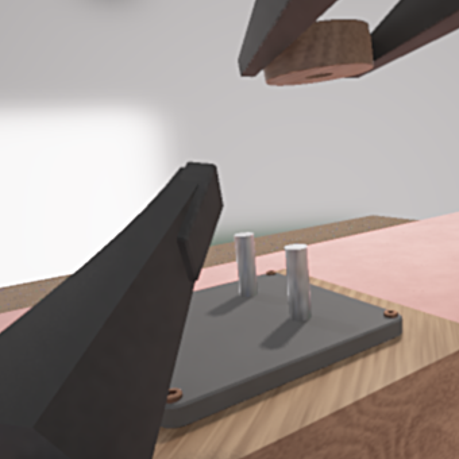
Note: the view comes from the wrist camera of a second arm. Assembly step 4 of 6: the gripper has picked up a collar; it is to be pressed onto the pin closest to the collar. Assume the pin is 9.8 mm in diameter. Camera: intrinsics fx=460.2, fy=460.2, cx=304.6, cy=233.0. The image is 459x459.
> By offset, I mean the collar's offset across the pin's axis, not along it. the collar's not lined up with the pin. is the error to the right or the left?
to the right

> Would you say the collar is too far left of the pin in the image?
No

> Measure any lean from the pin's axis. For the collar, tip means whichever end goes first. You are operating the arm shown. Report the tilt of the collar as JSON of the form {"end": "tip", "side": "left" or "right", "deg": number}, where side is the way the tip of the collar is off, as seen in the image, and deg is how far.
{"end": "tip", "side": "right", "deg": 5}

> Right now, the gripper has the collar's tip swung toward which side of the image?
Right

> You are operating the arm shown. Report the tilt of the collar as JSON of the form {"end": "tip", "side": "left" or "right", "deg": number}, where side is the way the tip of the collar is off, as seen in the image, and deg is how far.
{"end": "tip", "side": "right", "deg": 5}
